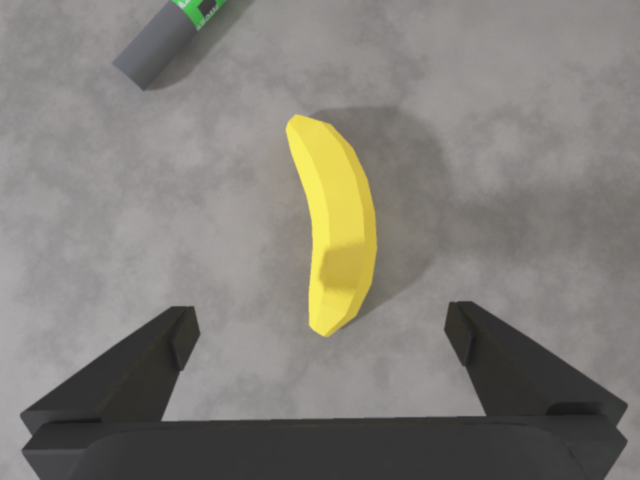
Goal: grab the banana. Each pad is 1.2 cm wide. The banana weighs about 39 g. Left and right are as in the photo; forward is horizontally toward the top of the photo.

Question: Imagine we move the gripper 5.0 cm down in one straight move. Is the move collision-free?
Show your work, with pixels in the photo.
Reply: Path of the gripper's tip: [321, 317] to [321, 300]
Height above the table: 4.5 cm to -0.6 cm
After 4.3 cm, a finger hits the table at [411, 310].
Answer: No.
